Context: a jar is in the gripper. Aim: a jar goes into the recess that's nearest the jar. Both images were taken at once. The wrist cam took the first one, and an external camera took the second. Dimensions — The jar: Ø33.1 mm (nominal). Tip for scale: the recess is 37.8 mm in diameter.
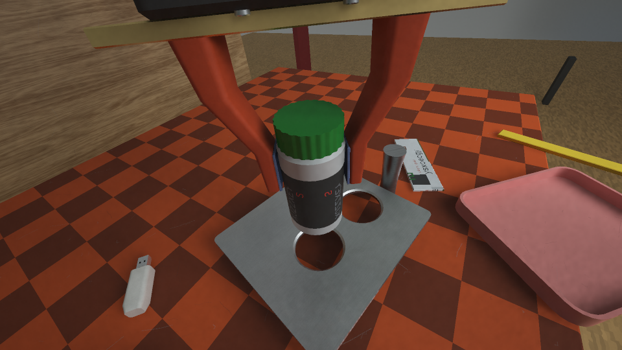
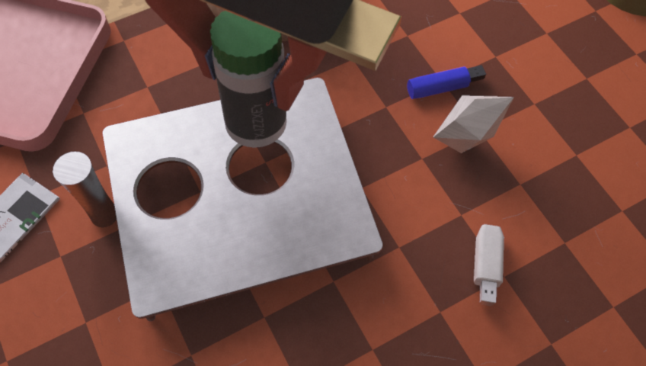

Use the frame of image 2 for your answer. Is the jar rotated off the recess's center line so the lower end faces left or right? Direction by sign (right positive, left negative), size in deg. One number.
-1

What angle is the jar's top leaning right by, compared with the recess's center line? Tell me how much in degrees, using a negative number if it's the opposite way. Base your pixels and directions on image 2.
1

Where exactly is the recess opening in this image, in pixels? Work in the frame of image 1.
(318, 245)

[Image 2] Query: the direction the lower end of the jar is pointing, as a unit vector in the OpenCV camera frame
[-0.03, 0.50, 0.87]

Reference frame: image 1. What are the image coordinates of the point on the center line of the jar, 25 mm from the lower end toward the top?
(314, 188)

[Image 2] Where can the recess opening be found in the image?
(260, 164)

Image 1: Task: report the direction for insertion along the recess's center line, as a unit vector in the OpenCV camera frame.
[0.08, 0.75, 0.65]

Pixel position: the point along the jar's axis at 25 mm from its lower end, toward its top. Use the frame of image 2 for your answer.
(252, 95)

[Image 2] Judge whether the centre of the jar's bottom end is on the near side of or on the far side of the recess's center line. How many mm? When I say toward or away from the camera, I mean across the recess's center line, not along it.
3 mm to the far side

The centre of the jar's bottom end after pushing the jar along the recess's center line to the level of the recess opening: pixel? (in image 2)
(261, 160)

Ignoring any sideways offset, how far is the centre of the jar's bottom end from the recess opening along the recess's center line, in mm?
41 mm

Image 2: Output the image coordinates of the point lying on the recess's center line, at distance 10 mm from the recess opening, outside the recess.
(258, 156)

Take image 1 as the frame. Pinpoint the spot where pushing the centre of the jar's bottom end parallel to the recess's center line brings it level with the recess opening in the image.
(319, 248)

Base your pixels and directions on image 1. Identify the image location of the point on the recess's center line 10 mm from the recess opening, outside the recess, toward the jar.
(318, 238)

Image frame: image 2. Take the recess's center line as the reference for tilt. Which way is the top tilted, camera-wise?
Away from the camera.

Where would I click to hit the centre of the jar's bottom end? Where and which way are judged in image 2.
(256, 123)

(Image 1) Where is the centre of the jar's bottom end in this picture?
(316, 214)

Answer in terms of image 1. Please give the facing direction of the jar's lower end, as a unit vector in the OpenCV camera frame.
[0.07, 0.72, 0.69]
